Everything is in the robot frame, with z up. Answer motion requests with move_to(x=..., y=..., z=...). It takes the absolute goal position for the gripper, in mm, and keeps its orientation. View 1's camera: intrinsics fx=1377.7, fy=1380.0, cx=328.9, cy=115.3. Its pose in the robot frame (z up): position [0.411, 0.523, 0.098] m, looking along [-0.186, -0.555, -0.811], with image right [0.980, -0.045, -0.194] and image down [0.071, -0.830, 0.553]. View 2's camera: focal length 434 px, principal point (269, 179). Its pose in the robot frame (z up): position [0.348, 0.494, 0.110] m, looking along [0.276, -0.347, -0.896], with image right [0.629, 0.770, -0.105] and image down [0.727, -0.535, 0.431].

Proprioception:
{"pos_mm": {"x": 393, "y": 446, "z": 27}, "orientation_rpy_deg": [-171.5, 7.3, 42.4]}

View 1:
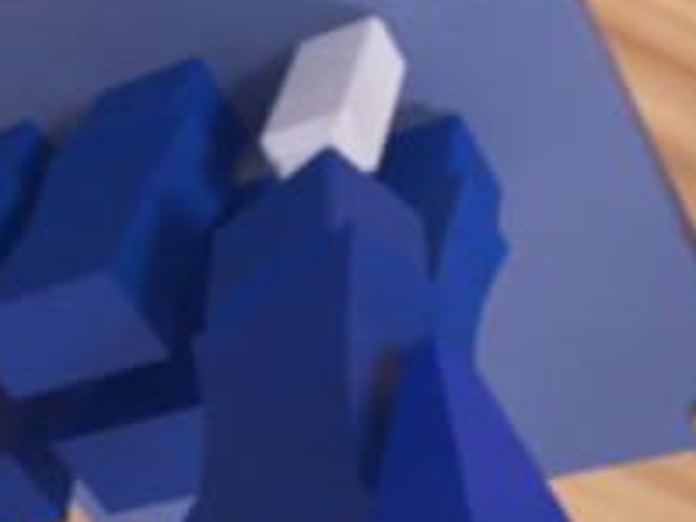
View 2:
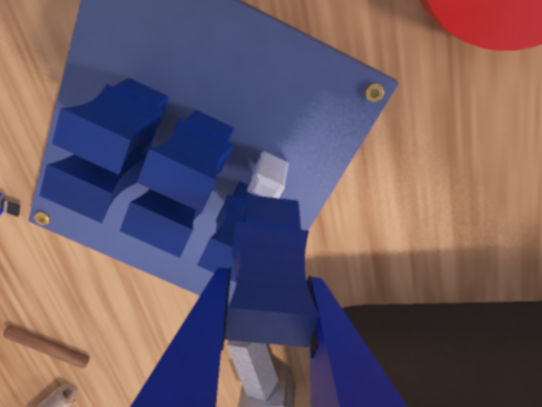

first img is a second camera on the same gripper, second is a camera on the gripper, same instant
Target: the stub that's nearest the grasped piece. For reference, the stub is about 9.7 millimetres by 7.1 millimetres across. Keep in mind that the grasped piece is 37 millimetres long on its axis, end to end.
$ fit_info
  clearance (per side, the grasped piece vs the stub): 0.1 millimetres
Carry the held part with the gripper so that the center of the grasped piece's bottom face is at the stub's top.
move_to(x=390, y=445, z=16)
